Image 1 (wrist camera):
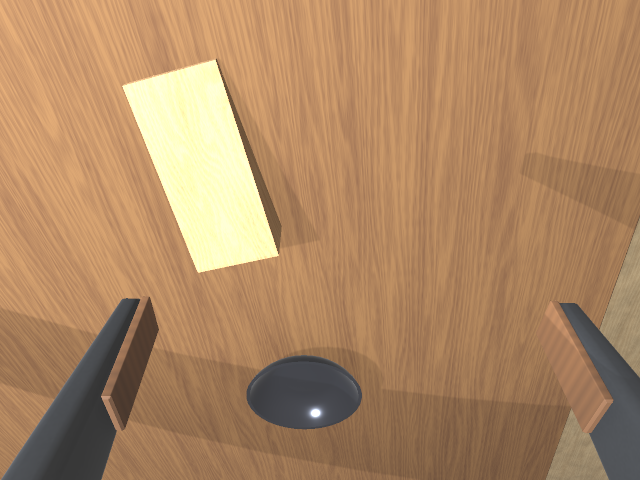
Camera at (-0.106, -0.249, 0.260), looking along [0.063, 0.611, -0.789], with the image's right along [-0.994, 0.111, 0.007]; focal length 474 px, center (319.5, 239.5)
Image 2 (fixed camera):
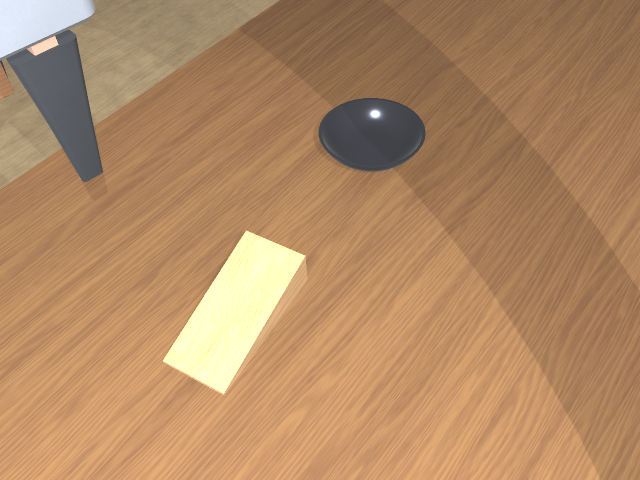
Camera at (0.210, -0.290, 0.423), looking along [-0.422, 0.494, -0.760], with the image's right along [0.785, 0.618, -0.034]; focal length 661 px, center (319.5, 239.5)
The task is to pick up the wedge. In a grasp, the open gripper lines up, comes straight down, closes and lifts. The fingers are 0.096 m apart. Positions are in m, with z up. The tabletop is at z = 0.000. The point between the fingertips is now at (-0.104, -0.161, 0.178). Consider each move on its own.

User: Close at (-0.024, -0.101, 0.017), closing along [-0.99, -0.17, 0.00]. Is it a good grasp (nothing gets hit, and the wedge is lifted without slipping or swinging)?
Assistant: Yes

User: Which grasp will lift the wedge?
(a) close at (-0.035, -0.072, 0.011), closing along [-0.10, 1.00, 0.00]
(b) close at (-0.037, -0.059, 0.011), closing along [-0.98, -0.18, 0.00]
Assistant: (b)

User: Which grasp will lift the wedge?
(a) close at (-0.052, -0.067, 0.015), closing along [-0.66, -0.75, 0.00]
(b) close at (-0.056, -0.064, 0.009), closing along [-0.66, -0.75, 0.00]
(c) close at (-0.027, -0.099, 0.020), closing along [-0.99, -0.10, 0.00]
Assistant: (c)

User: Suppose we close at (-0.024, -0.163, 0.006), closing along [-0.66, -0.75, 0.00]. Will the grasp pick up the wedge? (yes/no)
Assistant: no

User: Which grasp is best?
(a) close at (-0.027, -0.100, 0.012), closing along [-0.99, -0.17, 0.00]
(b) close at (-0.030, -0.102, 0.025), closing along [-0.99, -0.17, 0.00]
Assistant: (a)

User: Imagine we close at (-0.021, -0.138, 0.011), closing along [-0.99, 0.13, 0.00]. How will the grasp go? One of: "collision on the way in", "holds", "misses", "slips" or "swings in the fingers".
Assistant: slips

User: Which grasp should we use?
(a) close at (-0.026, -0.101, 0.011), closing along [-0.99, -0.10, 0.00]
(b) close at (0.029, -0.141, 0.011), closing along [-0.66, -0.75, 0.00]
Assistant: (a)
